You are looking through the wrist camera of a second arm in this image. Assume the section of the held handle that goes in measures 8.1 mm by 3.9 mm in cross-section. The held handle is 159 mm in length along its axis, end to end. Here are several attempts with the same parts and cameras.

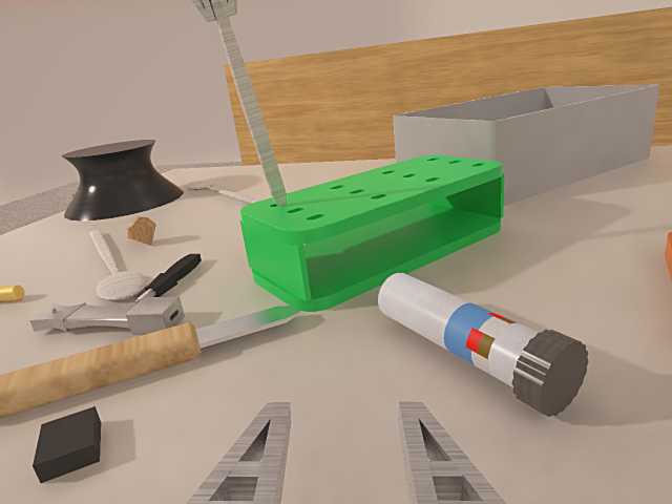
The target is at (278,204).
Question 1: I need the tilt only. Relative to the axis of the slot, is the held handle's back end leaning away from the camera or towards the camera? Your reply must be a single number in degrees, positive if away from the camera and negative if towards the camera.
-3
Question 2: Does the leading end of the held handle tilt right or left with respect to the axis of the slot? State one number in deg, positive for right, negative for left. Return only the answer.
8
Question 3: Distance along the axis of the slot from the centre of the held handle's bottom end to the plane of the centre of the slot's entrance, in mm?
0.5 mm

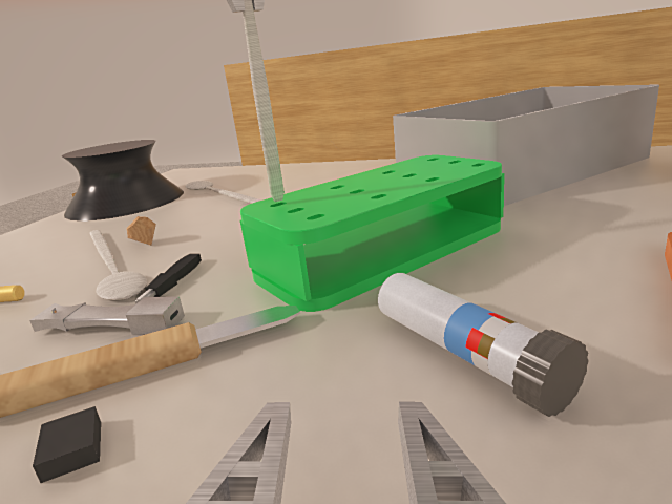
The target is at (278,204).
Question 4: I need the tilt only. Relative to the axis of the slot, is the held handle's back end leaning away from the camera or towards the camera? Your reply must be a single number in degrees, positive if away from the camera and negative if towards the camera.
0
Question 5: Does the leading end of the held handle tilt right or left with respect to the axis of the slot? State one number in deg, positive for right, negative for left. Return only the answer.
0
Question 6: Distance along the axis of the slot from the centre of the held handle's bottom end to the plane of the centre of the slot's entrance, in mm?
2.0 mm

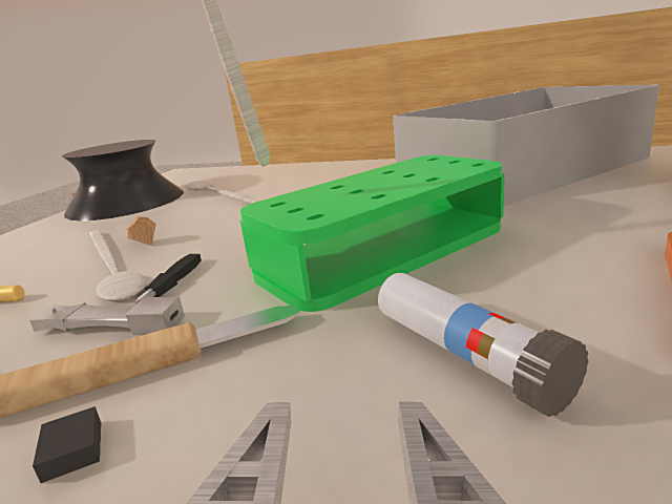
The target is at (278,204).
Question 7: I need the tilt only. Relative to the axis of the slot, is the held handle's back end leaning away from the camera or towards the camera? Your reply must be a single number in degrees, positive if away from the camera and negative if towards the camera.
-4
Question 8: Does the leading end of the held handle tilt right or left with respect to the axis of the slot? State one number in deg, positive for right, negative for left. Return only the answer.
9
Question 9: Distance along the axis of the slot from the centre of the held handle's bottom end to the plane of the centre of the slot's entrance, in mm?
21.6 mm

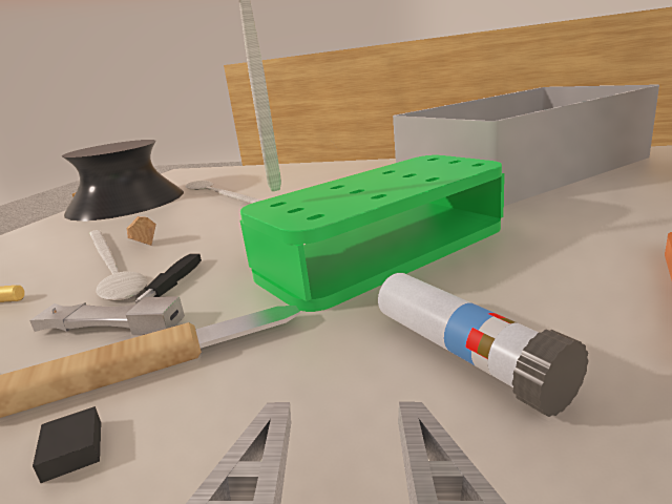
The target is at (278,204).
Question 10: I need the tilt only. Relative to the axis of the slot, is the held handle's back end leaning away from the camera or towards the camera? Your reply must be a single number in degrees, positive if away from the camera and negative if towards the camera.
0
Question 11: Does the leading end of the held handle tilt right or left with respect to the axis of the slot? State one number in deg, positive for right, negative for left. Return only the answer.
0
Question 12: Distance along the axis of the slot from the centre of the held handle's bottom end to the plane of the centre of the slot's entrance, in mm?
7.8 mm

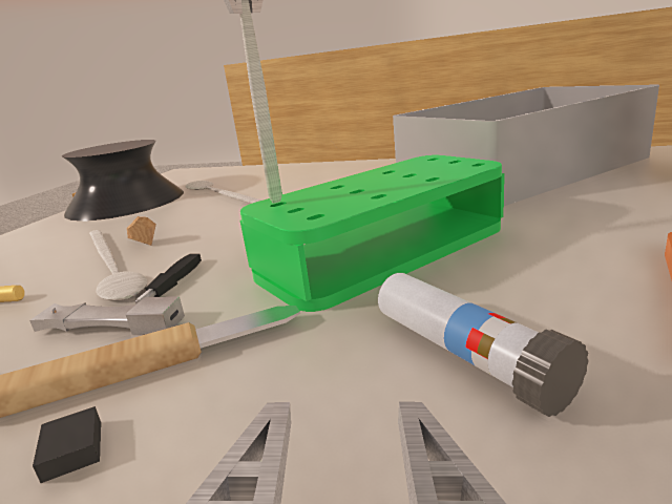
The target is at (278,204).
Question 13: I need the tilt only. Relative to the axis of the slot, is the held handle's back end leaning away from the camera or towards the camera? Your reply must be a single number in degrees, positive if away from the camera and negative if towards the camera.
0
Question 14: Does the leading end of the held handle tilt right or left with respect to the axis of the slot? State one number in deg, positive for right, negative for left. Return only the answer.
0
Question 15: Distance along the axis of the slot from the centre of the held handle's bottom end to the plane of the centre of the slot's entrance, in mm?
1.4 mm

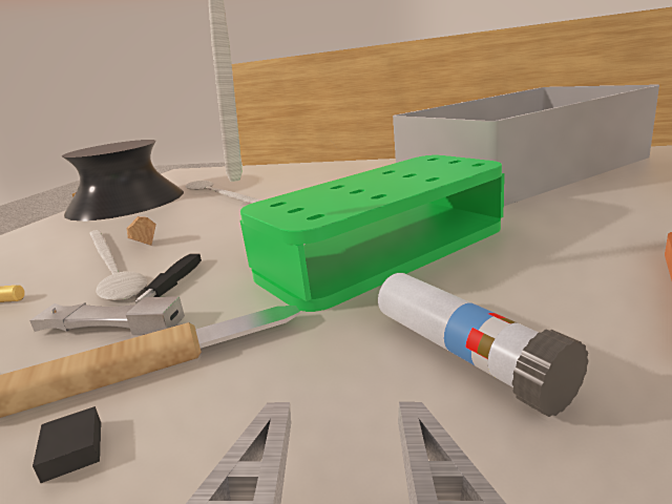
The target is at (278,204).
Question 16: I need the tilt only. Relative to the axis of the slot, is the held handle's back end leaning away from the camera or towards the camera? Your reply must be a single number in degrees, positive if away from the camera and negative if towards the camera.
3
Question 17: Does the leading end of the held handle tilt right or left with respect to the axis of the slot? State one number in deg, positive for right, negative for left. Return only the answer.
-5
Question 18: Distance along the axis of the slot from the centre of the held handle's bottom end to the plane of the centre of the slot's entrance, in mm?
21.7 mm

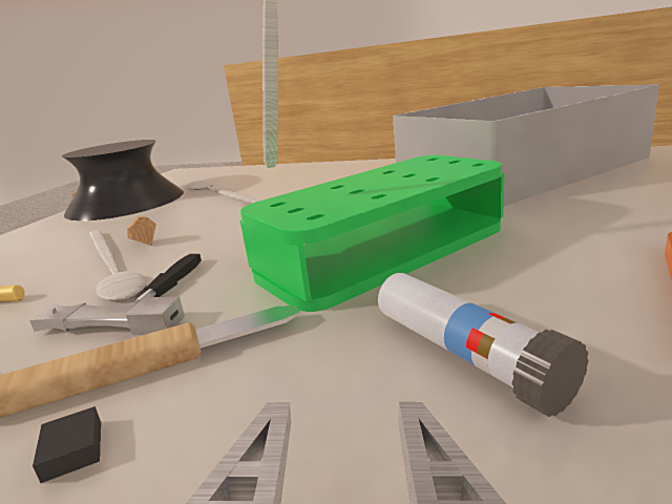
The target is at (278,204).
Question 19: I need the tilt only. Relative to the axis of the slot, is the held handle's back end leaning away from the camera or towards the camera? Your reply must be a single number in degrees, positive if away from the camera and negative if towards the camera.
-5
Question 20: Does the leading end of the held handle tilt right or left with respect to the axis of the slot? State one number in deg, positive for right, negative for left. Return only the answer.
-9
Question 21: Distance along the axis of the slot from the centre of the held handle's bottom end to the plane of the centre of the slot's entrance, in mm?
20.4 mm
